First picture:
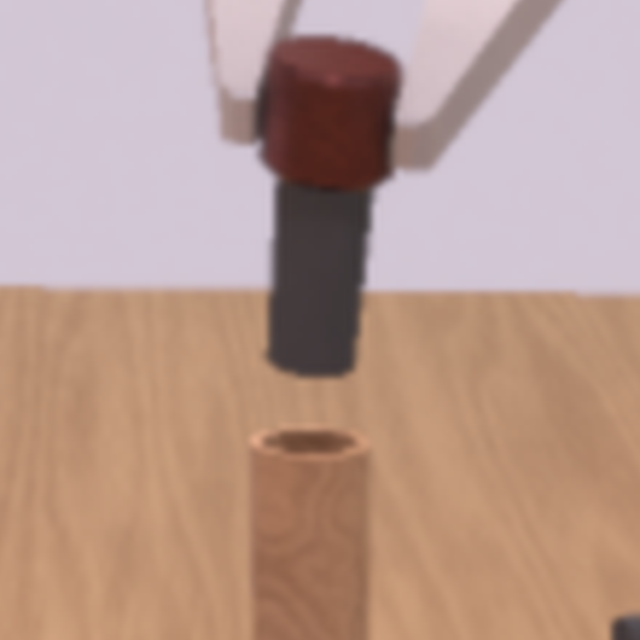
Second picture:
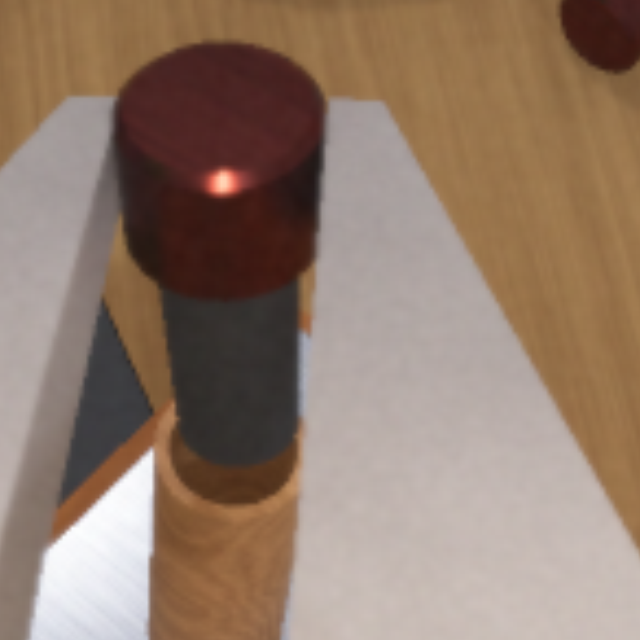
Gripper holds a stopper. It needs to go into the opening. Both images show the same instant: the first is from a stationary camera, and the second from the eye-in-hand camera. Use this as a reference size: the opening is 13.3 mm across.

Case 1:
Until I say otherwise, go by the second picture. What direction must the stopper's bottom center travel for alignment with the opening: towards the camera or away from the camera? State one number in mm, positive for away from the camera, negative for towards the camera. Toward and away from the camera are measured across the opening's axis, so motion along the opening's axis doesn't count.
2.2

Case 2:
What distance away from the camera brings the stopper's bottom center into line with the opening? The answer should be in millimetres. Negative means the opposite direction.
2.2

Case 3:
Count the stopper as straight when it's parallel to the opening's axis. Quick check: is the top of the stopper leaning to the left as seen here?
Yes.

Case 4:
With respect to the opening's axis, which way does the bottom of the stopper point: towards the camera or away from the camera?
Towards

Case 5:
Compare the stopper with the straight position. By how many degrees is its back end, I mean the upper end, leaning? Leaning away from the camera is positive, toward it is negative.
+8°

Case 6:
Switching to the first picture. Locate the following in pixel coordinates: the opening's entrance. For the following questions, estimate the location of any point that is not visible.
(310, 442)

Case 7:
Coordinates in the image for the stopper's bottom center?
(311, 361)

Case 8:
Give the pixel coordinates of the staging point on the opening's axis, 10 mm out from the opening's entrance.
(309, 368)

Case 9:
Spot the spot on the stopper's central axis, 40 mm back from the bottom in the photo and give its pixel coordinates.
(334, 69)

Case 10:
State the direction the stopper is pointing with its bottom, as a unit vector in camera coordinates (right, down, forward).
[-0.16, 0.85, 0.51]

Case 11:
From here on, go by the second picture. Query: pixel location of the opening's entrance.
(233, 448)

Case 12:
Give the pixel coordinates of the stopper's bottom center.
(239, 417)

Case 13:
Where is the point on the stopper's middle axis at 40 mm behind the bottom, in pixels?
(219, 121)

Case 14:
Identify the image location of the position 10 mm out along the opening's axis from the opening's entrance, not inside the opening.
(238, 400)

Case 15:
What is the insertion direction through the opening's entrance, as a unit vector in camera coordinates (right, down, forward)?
[-0.11, 0.62, 0.78]

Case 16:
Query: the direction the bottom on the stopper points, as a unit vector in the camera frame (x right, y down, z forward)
[-0.01, 0.73, 0.68]

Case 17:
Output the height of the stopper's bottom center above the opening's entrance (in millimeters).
10.5 mm

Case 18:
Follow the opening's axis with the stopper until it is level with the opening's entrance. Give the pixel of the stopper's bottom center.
(233, 468)

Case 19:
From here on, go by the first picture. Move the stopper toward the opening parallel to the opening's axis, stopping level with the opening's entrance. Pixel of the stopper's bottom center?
(311, 438)
